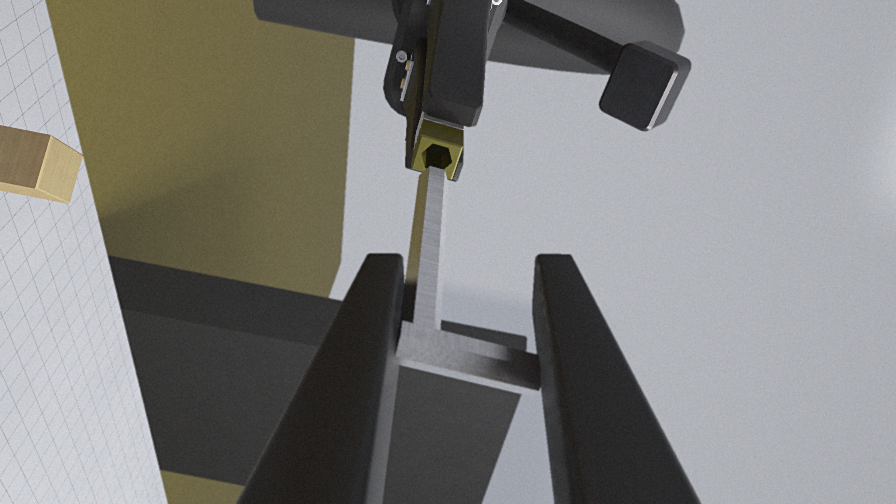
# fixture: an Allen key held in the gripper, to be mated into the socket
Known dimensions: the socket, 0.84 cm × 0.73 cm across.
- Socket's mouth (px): (436, 158)
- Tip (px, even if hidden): (433, 178)
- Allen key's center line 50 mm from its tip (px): (422, 299)
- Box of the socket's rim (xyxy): [421, 143, 451, 171]
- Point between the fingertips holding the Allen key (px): (468, 281)
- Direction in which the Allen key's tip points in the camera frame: [0.03, -0.55, 0.83]
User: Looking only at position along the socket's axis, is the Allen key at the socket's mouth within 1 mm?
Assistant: No
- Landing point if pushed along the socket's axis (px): (434, 165)
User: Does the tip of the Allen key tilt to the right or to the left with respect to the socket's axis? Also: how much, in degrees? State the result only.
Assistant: 0°
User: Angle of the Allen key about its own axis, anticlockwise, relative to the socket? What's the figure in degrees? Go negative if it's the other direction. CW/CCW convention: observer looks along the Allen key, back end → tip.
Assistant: 0
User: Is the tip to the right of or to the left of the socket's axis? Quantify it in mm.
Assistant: 0 mm
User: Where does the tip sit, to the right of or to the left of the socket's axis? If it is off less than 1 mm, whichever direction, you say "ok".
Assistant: ok
